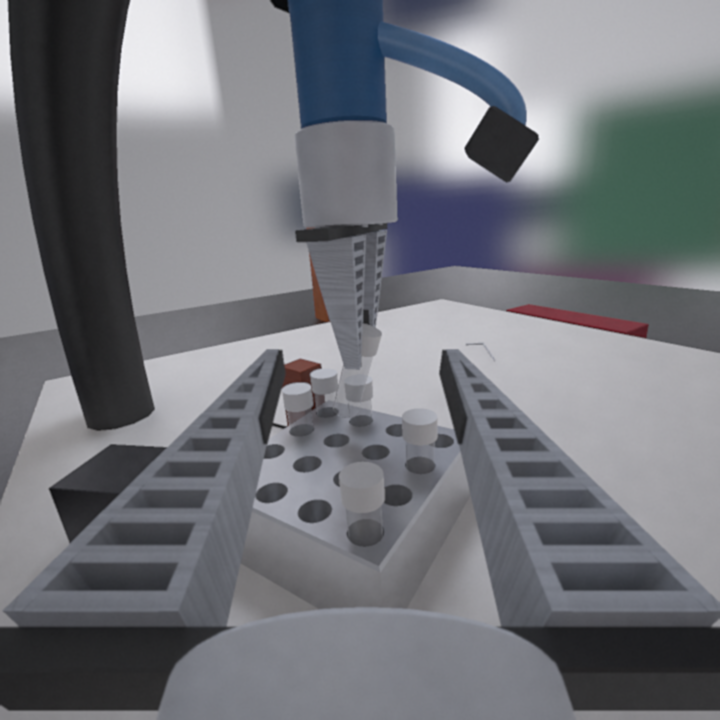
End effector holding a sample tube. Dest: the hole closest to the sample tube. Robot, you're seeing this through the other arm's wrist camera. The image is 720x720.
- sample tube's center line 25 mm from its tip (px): (352, 382)
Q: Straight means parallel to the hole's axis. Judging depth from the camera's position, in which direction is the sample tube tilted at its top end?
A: Toward the camera's position
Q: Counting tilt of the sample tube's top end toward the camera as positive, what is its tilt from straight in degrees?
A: 7.5°
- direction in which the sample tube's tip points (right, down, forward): [-0.23, 0.88, 0.42]
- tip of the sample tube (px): (345, 411)
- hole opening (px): (336, 440)
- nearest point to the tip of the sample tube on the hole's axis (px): (333, 410)
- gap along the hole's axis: 26 mm
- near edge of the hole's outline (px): (337, 447)
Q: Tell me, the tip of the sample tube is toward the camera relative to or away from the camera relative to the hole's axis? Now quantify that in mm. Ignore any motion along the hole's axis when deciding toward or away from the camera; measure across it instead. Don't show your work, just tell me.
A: 3 mm toward
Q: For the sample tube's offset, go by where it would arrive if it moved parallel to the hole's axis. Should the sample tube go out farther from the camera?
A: Yes
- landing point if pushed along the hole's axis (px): (347, 441)
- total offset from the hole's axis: 9 mm
